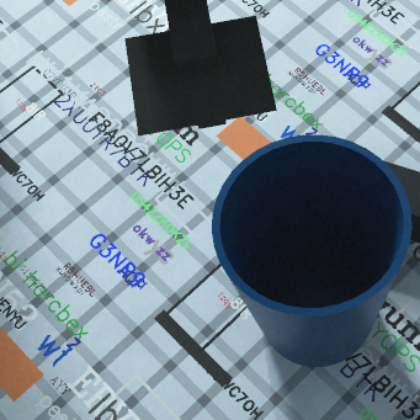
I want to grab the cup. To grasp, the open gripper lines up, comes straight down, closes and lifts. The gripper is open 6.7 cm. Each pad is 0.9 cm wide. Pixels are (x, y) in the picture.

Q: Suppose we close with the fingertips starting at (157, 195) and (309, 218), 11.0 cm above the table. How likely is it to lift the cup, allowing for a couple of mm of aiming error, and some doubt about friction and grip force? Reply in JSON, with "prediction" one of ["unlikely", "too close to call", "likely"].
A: {"prediction": "too close to call"}
